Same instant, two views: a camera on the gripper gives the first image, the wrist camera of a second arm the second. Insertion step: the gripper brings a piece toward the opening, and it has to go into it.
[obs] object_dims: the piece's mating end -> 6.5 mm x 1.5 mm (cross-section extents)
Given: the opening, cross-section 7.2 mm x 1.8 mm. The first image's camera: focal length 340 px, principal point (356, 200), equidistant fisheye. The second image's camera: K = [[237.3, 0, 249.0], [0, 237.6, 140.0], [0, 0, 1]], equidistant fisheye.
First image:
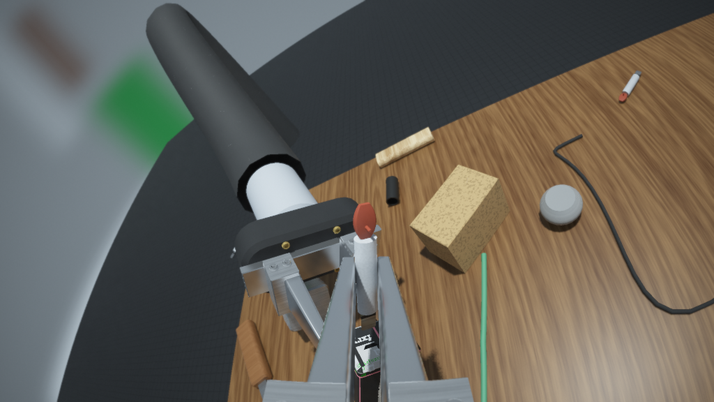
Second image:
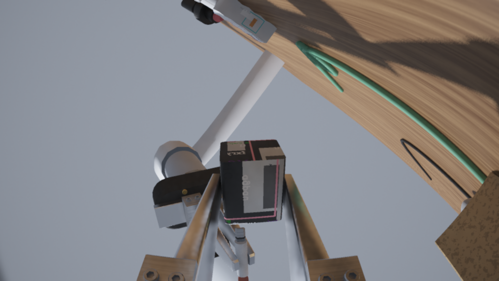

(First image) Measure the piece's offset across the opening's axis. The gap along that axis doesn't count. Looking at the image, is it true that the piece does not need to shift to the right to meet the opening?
No
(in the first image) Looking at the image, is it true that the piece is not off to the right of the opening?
Yes
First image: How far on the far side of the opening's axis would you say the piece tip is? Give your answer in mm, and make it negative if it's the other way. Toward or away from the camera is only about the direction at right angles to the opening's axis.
-1.8
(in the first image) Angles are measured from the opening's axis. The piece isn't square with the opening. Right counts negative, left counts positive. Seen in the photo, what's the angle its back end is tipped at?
2°
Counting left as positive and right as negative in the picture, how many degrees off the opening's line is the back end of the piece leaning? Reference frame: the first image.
2°
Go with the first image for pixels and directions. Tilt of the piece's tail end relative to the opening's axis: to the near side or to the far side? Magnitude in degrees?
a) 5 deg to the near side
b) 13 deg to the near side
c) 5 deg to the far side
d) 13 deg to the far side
c
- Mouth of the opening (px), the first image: (370, 345)
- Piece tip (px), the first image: (368, 327)
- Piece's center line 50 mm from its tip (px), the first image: (364, 223)
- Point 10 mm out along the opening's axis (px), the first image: (371, 332)
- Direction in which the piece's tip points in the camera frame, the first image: [0.04, 0.91, 0.41]
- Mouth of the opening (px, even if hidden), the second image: (242, 210)
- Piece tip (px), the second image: (239, 228)
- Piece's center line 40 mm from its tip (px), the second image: (242, 270)
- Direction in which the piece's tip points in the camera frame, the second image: [-0.03, -0.96, -0.28]
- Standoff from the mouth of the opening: 15.3 mm
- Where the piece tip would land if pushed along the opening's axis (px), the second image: (239, 209)
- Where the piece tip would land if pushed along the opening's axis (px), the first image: (367, 348)
